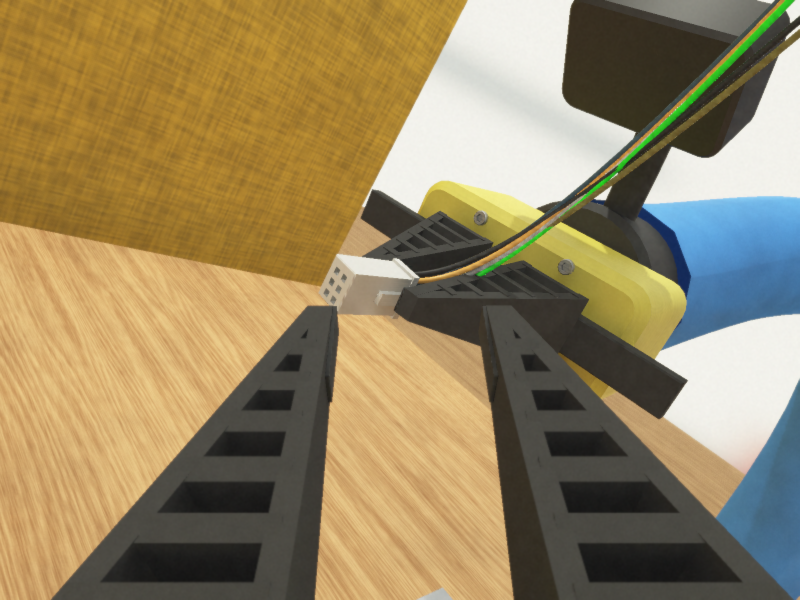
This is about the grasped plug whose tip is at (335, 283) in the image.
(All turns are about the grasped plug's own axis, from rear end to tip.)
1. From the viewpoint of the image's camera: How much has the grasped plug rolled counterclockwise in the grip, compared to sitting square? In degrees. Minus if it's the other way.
-4

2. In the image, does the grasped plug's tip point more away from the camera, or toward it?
toward

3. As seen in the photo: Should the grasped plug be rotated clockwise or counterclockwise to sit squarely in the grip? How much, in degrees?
counterclockwise, 4°

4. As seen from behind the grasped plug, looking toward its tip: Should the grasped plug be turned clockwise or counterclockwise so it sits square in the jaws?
clockwise
